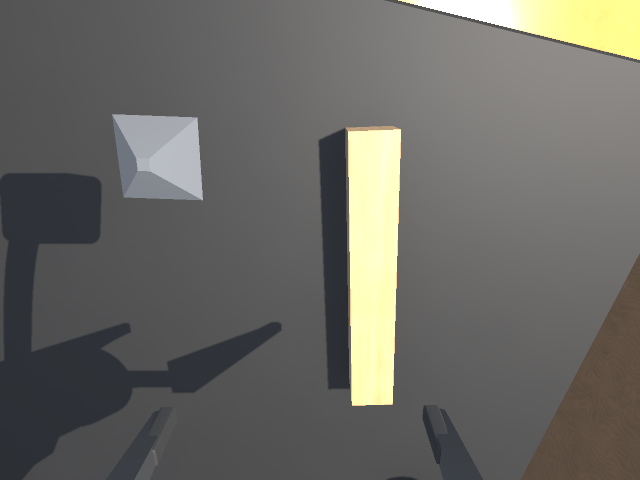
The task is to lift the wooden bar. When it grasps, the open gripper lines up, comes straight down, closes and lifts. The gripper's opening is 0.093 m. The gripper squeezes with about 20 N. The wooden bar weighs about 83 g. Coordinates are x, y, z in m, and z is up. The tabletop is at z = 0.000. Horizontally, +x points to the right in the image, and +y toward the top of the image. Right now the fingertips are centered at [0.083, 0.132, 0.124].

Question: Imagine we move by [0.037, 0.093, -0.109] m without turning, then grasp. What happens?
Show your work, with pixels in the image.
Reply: Open fingertips: [289, 135] and [457, 132]
Their height above the table: 0.015 m
Way in: clear.
The fingers overlap it by 0.012 m from their tips.
Width at the pads: 0.027 m
Once gripped, the pads press on it head-on.
Weight: about 83 g
Center of mass: [370, 275], 0.088 m horizontally from the middle of where it's gripped
The pads can hold that.
Answer: It's held firmly, and lifts cleanly.

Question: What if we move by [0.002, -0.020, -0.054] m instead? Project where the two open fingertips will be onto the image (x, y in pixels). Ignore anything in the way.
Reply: [220, 365] and [397, 363]
